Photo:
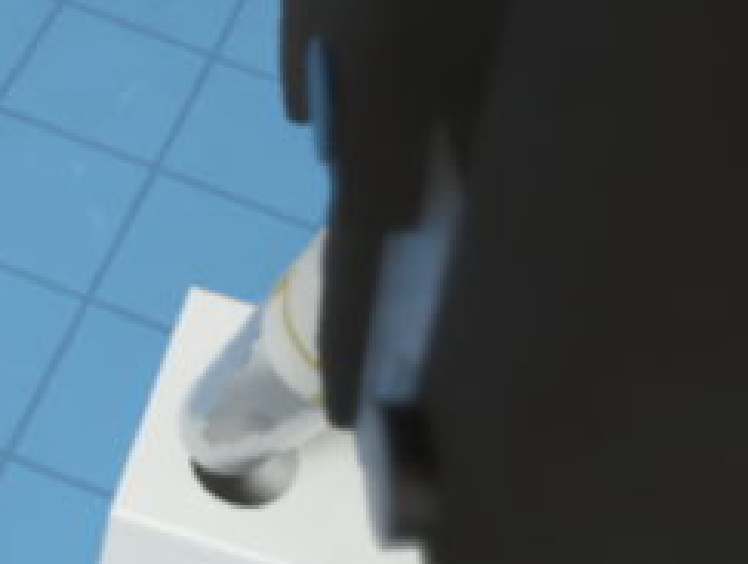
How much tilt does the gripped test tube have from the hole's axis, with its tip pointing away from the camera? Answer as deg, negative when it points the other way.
17
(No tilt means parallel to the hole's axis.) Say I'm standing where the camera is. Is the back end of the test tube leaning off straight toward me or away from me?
Toward
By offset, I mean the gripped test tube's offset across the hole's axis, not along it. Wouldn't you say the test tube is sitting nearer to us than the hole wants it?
No
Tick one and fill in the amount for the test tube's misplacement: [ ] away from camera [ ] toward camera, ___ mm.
Away from camera, 1.4 mm
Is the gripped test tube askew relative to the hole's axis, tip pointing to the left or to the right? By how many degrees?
left, 8°
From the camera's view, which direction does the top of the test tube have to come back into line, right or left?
Left
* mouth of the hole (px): (243, 457)
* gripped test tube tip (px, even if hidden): (228, 422)
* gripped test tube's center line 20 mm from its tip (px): (266, 390)
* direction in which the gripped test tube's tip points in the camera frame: [-0.20, 0.22, 0.95]
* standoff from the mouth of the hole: 0.47 cm
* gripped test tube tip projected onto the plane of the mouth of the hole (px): (222, 439)
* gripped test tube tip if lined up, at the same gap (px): (250, 440)
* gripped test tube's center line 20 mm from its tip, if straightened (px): (258, 337)
